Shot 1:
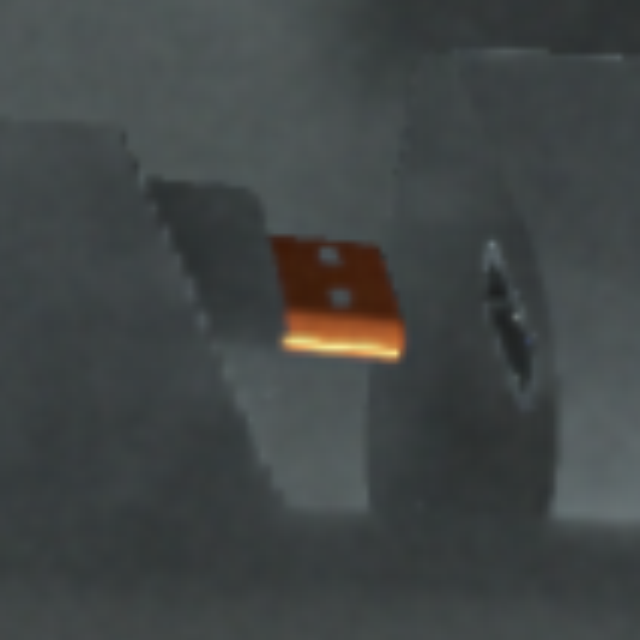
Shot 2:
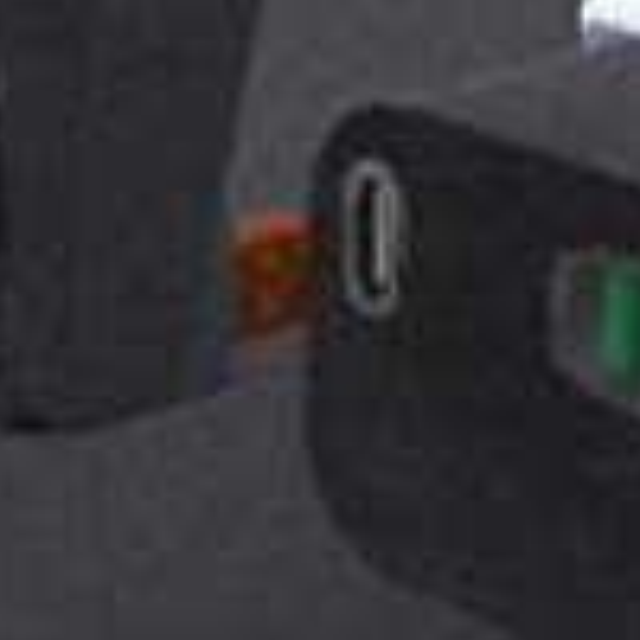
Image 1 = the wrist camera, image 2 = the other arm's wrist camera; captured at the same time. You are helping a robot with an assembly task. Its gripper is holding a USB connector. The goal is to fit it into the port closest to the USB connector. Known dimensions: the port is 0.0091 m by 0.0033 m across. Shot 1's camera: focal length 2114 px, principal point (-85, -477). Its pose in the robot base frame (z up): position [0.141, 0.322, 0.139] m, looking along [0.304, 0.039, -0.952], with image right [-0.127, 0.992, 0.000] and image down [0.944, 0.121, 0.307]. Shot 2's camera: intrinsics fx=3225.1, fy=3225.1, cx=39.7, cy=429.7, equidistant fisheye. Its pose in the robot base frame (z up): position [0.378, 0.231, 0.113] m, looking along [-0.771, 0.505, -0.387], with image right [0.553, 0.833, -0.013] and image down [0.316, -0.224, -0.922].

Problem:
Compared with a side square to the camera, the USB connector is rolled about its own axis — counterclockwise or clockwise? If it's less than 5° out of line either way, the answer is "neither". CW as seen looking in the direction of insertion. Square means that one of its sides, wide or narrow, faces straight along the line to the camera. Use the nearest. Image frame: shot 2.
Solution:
Clockwise
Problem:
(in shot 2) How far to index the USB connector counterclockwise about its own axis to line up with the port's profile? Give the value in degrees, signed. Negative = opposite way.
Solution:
0
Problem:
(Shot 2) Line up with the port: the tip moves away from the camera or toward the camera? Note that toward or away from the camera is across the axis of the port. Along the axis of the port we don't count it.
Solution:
Toward
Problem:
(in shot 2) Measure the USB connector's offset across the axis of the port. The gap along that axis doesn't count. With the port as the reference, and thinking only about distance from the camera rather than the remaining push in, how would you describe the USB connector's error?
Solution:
Further from the camera than the target
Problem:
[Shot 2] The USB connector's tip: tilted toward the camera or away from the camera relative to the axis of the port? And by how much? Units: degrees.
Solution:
Toward, 3°
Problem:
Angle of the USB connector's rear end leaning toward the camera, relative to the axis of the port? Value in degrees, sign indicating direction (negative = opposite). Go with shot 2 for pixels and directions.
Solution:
-3
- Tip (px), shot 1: (389, 300)
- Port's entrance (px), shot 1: (508, 325)
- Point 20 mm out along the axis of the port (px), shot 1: (154, 311)
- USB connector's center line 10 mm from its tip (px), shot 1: (214, 284)
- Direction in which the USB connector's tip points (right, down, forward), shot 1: [0.99, 0.10, 0.02]
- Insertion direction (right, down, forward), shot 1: [1.00, 0.05, 0.01]
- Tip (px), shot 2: (293, 266)
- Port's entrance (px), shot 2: (372, 238)
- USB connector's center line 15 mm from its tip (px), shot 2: (115, 316)
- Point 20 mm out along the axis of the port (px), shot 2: (150, 303)
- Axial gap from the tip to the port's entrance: 6.7 mm
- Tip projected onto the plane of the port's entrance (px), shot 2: (364, 246)
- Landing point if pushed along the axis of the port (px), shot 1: (506, 305)
